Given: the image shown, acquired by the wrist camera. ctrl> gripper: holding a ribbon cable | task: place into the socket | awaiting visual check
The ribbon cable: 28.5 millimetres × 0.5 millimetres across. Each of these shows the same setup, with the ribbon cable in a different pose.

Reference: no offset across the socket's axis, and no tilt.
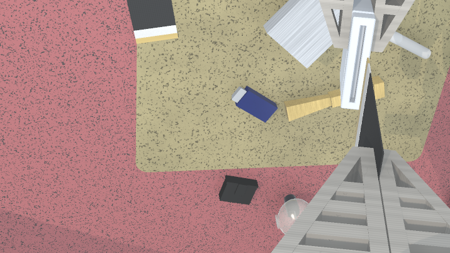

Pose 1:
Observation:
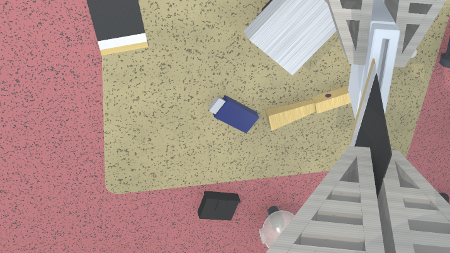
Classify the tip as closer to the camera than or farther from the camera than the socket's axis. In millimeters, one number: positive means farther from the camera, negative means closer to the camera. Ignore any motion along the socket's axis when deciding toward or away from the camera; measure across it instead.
3.1
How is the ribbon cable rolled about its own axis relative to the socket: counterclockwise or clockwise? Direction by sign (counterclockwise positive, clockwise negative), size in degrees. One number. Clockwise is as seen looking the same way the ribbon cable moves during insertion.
-6.3
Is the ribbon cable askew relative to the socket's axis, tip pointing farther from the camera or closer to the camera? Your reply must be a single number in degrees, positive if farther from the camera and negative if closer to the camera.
2.4
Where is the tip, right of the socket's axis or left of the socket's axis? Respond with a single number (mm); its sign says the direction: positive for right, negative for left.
-6.2

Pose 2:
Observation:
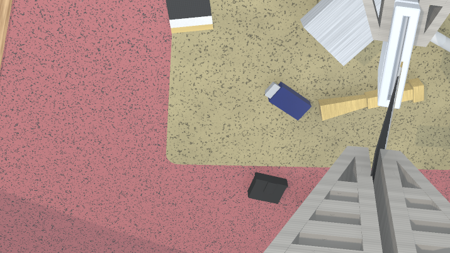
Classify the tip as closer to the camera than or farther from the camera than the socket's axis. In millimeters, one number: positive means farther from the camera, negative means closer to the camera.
8.1
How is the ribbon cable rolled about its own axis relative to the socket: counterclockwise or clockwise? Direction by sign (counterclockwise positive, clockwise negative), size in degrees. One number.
0.5
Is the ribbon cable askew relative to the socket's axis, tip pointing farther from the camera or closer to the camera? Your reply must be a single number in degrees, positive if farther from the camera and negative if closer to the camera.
1.7
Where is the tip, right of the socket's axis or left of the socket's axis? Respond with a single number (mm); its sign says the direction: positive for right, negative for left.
-2.0

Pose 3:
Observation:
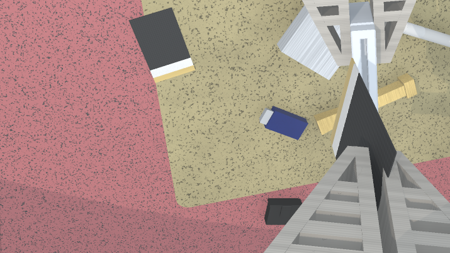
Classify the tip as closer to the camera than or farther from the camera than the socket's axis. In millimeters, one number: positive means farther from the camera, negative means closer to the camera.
0.2
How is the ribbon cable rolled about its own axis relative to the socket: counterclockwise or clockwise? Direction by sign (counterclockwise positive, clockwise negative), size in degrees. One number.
-16.9
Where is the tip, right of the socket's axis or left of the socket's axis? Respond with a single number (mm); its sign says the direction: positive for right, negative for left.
-8.1

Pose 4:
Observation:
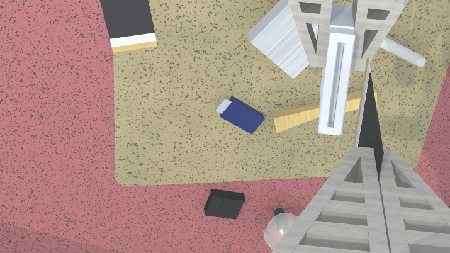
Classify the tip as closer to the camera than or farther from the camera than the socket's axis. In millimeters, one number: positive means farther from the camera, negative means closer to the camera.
3.1
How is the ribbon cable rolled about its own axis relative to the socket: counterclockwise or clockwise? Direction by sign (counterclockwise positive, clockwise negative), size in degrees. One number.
0.1
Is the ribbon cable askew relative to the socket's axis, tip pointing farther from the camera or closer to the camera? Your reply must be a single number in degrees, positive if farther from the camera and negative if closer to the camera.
0.0
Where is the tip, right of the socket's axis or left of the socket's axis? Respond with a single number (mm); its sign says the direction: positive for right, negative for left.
7.5

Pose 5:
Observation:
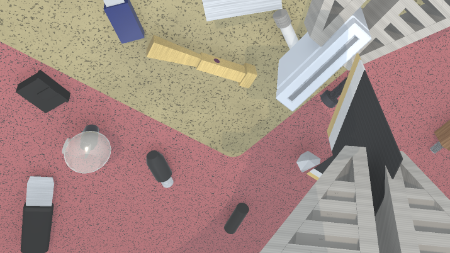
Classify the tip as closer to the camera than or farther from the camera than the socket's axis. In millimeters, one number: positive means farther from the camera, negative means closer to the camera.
5.5
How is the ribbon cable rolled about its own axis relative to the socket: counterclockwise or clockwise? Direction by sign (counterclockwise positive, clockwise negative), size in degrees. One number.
26.6
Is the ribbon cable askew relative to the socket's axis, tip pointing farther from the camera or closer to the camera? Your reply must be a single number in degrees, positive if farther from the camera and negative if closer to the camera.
-2.7
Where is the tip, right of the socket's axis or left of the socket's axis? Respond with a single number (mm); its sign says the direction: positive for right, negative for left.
5.0

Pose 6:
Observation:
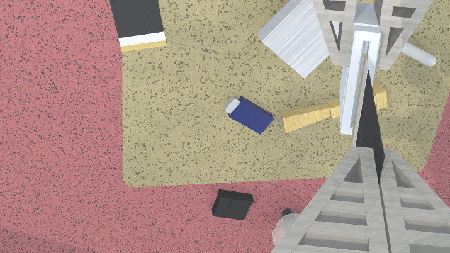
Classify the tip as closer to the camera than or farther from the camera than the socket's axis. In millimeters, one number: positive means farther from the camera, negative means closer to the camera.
2.8
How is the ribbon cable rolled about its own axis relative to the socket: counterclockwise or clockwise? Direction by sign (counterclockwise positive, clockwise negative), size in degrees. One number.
0.0
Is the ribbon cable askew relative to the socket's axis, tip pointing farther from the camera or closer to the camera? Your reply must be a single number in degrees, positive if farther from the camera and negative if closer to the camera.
-2.2
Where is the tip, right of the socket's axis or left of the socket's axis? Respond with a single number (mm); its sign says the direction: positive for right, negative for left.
-0.6

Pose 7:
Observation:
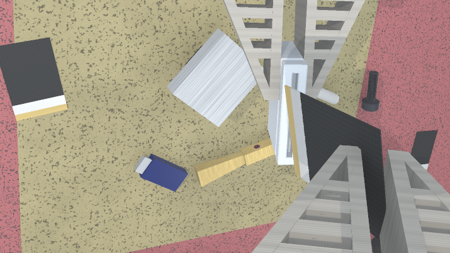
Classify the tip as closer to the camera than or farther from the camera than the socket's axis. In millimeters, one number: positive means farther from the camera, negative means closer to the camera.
-1.0
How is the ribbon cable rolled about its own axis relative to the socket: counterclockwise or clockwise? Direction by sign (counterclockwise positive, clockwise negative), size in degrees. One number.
8.5
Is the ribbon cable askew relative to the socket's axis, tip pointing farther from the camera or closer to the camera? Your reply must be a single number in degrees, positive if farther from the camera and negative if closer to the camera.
2.0
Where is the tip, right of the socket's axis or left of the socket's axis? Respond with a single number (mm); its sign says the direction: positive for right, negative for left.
-2.0
